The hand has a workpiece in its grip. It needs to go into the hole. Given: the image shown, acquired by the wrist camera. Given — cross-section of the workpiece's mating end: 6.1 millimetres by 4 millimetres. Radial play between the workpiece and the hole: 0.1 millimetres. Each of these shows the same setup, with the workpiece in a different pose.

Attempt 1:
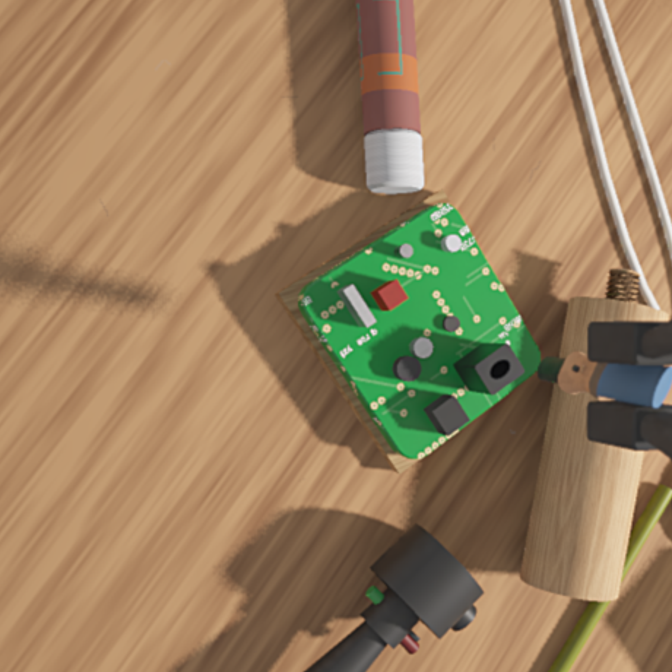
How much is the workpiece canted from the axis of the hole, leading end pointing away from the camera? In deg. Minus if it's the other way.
+1
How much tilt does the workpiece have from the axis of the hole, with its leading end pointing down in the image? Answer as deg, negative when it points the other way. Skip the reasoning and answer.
-2
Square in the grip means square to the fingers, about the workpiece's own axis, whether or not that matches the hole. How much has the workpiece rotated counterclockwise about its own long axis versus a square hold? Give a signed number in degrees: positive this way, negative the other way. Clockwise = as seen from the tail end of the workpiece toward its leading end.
-26
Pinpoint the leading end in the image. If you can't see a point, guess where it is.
(545, 368)
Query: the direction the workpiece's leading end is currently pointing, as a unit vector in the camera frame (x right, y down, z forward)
[-0.40, -0.09, 0.91]

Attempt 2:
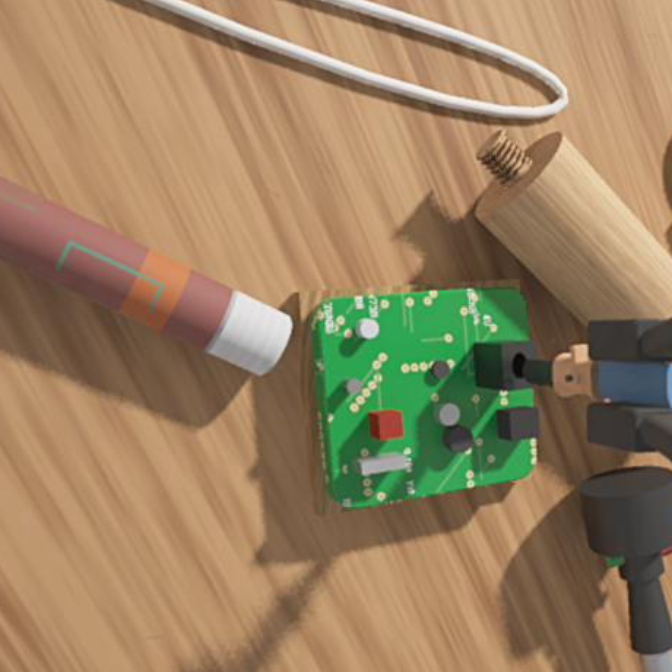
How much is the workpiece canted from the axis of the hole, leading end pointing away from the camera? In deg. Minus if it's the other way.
-3
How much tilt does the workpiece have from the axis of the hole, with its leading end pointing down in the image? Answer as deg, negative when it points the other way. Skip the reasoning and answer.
0
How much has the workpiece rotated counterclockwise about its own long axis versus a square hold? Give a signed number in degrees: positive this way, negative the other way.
+5
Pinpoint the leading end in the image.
(530, 371)
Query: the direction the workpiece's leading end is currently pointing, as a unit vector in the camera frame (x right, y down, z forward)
[-0.52, -0.07, 0.85]

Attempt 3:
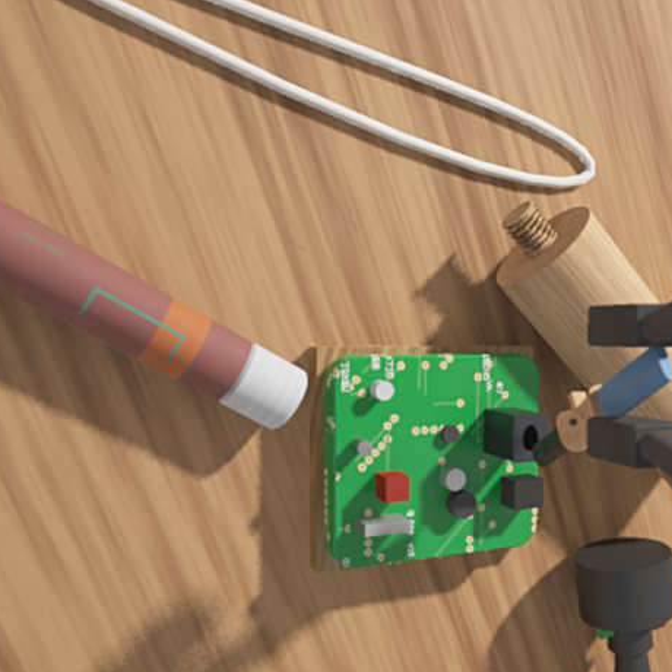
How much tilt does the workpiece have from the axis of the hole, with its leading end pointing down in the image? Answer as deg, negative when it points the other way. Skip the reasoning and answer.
+29
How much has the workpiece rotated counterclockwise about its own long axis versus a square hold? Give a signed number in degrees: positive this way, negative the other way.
0
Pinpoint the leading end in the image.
(540, 455)
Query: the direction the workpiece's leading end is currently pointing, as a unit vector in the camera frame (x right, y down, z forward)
[-0.45, 0.43, 0.79]

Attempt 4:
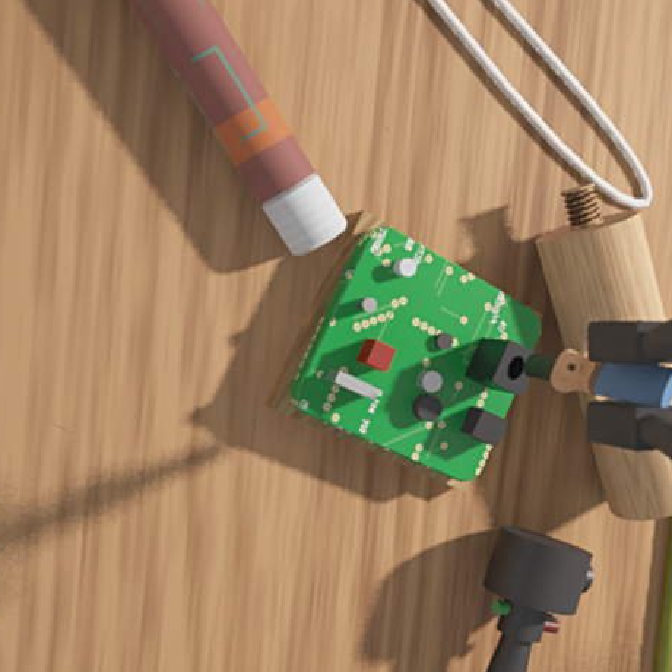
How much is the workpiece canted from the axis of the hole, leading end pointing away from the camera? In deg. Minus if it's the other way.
-1
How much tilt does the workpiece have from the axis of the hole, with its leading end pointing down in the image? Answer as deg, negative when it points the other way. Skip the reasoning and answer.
-1
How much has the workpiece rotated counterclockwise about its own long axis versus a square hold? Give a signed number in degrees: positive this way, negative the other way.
-26
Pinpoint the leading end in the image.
(531, 365)
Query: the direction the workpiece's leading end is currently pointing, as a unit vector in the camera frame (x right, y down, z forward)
[-0.51, -0.11, 0.86]

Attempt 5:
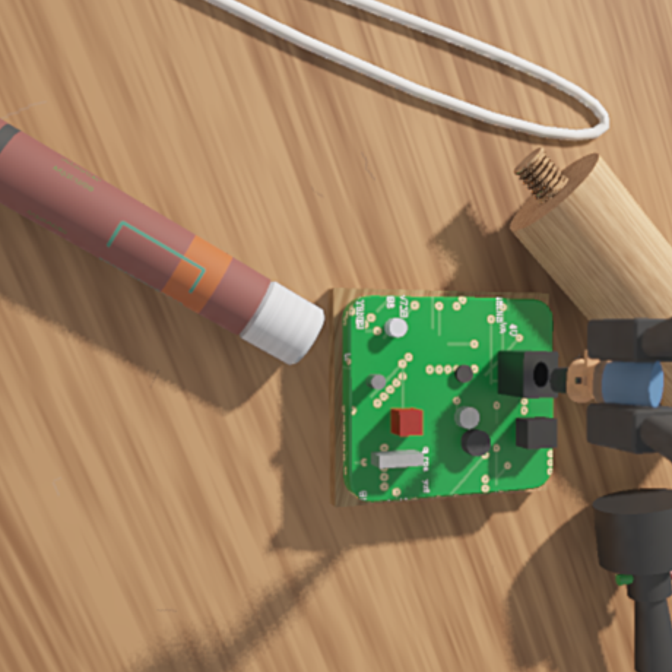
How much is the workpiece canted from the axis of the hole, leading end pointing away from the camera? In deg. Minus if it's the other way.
+7
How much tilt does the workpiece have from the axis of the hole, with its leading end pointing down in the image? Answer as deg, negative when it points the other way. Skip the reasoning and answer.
+1
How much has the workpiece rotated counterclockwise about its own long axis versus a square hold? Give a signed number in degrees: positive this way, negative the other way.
-5
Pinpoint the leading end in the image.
(557, 380)
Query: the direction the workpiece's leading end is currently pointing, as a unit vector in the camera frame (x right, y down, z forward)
[-0.32, -0.02, 0.95]

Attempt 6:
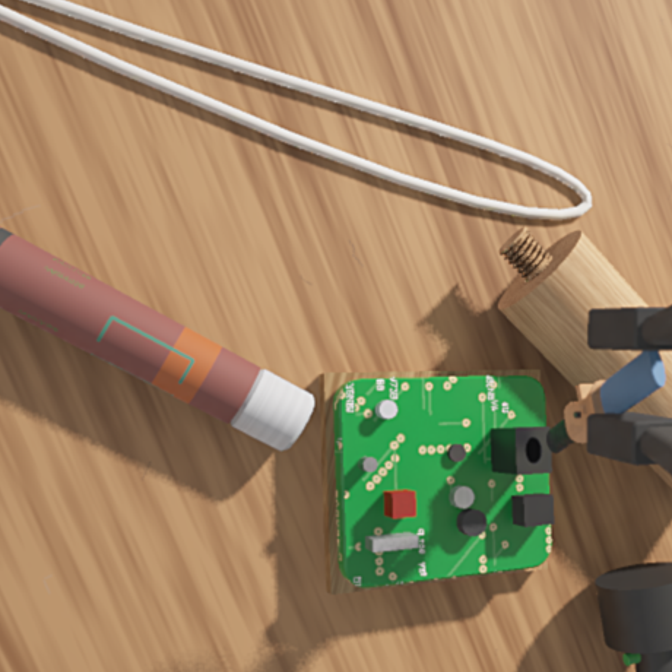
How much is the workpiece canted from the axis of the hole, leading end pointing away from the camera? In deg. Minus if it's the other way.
+4
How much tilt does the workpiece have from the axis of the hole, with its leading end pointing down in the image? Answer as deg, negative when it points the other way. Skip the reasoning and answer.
+17
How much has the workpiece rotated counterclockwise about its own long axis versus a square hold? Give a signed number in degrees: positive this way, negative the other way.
+1
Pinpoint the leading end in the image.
(553, 441)
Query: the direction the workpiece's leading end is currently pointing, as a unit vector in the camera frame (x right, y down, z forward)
[-0.34, 0.35, 0.87]

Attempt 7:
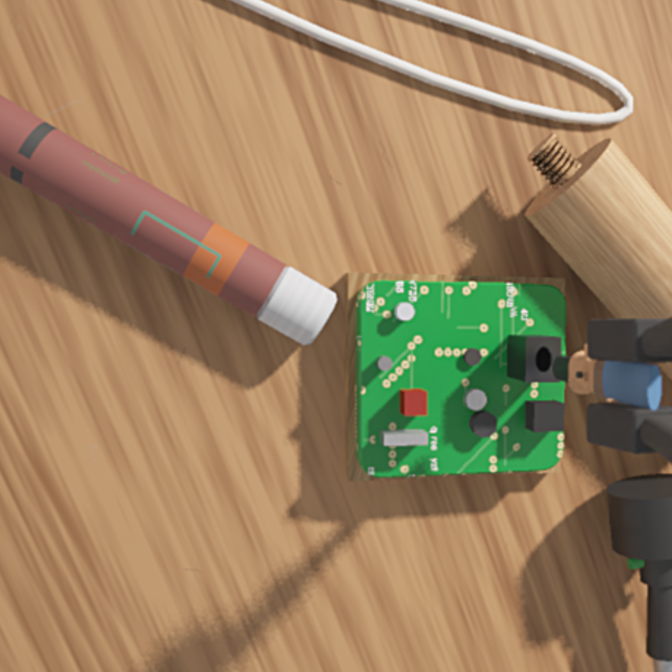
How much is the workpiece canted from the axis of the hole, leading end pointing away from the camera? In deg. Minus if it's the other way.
0
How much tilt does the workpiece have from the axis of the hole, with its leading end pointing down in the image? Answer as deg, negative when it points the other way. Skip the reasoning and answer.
0
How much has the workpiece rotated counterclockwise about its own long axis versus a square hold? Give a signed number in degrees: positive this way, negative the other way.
0
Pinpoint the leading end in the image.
(559, 367)
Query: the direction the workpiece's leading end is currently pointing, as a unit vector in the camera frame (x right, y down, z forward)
[-0.30, -0.09, 0.95]

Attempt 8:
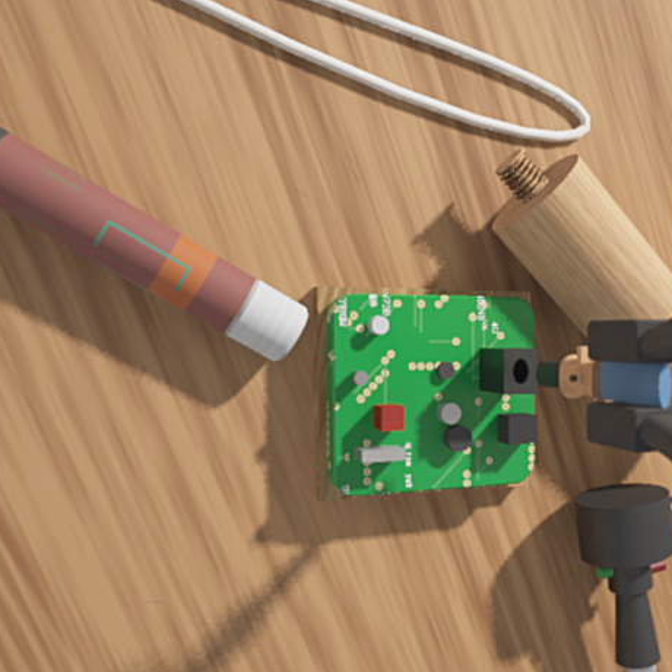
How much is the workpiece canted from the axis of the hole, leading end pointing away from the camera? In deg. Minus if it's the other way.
0
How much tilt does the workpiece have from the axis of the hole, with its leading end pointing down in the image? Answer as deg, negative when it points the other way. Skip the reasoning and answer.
0
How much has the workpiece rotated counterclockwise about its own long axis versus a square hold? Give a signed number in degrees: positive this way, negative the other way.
0
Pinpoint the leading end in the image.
(542, 373)
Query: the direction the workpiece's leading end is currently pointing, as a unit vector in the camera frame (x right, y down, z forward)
[-0.42, -0.06, 0.90]
